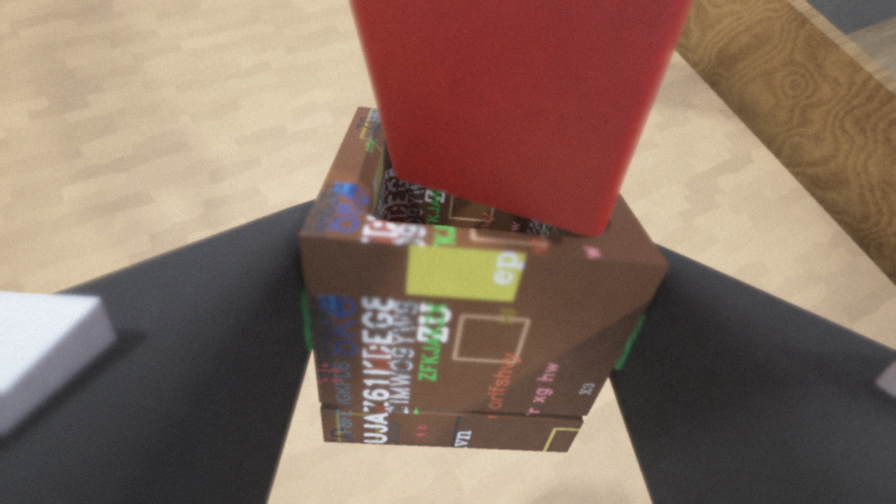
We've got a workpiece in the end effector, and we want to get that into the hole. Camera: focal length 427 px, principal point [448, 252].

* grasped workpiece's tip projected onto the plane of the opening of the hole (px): [512, 188]
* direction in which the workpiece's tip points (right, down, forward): [0.08, 0.54, 0.84]
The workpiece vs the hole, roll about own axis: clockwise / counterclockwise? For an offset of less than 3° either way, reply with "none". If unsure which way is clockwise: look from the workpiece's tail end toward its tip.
clockwise
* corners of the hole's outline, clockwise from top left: [387, 121], [553, 138], [604, 232], [362, 211]
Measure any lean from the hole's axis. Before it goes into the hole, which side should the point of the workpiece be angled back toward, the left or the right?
It should be angled back toward the left.
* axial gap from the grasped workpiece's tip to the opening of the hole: 8.6 mm
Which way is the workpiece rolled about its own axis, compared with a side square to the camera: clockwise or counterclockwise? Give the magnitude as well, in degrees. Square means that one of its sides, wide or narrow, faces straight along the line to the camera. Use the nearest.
clockwise, 16°
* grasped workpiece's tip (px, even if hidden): [524, 136]
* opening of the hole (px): [477, 167]
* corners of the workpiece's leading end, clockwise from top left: [474, 64], [641, 98], [594, 237], [398, 177]
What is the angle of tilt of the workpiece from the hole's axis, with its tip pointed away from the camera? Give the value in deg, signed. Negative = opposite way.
22
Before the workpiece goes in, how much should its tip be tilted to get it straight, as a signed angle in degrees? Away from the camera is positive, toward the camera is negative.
-22°
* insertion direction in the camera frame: [-0.11, 0.79, 0.60]
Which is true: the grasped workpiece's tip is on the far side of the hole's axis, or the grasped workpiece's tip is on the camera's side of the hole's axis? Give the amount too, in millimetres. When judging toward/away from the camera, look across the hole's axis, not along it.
camera's side, 5.4 mm
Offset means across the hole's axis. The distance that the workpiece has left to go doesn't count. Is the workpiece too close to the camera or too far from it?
Too close
